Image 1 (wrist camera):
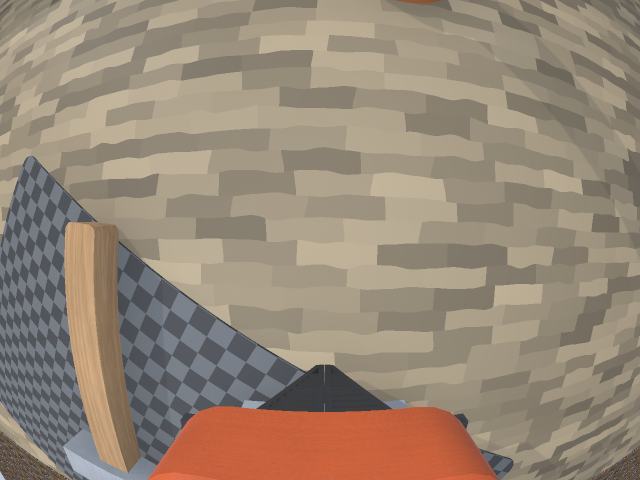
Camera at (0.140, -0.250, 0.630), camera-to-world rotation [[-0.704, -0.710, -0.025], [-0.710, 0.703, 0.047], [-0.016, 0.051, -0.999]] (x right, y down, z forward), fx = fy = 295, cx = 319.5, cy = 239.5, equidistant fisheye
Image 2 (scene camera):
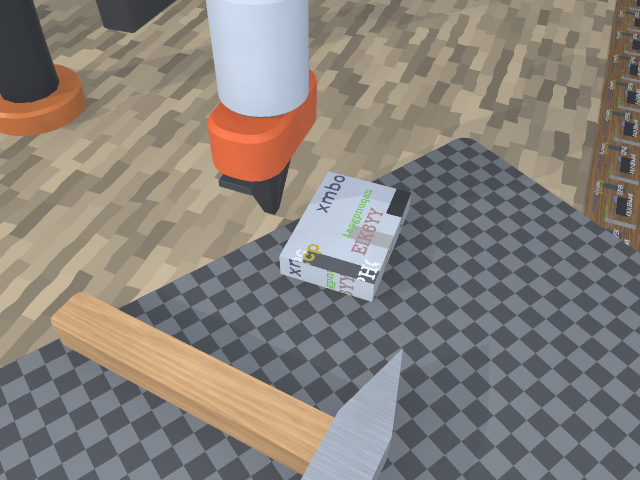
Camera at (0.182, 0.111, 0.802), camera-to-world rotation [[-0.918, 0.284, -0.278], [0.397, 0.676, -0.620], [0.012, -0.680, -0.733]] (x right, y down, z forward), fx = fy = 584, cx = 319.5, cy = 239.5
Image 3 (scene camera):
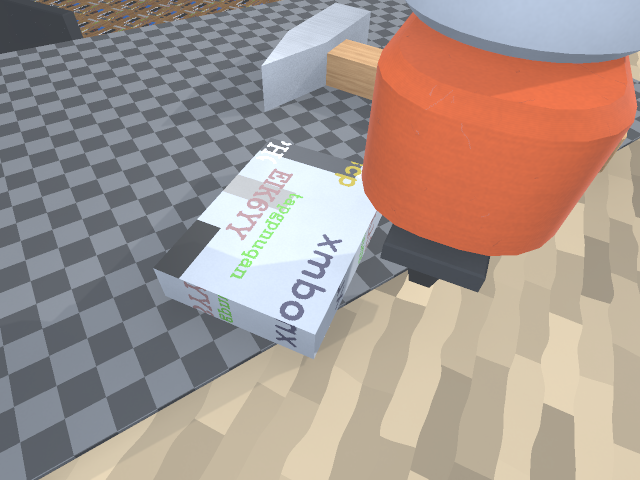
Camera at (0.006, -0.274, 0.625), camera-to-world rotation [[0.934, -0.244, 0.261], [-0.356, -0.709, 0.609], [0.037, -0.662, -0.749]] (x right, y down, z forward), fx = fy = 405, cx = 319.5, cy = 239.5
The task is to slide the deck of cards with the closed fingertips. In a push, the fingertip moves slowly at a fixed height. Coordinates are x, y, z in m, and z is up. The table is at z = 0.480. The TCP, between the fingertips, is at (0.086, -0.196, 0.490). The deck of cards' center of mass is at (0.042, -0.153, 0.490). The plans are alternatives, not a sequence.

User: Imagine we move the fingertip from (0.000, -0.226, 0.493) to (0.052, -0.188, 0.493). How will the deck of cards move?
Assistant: It slides, and turns counterclockwise by about 25° (seen from above).

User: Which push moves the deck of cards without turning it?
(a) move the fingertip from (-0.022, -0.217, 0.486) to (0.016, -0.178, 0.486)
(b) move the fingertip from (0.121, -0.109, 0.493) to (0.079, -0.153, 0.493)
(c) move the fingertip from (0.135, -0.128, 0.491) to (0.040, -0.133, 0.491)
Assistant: (a)

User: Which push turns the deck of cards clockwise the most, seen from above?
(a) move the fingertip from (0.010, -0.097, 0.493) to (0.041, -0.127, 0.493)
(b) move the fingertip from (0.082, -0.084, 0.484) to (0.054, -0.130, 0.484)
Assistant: (a)

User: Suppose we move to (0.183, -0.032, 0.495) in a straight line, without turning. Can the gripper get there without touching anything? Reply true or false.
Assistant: false

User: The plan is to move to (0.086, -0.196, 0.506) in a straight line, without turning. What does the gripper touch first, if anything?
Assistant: Nothing

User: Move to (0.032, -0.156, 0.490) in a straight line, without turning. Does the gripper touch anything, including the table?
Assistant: Yes.
